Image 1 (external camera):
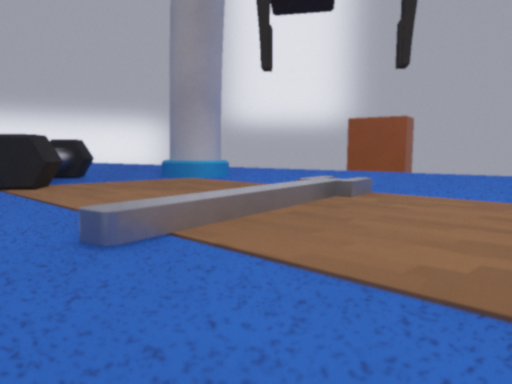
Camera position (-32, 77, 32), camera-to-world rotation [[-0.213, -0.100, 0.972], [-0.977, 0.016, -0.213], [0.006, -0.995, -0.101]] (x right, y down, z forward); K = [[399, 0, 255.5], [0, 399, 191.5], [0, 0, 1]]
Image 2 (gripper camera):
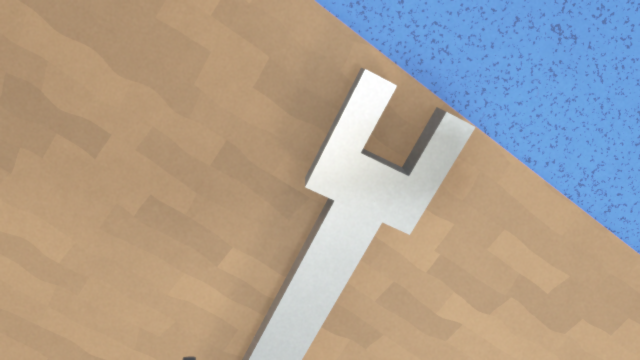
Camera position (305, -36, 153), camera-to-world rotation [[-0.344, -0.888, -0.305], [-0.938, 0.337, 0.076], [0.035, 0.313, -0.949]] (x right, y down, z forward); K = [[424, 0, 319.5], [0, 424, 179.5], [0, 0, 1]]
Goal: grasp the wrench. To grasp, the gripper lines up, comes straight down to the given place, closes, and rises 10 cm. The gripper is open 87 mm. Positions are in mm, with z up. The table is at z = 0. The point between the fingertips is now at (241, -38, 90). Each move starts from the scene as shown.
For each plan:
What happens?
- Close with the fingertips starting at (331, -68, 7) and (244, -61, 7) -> A finger hits the wrench on the way in.
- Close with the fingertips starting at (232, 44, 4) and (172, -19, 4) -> It's held firmly, and lifts cleanly.
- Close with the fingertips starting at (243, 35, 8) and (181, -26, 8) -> It's held firmly, and lifts cleanly.
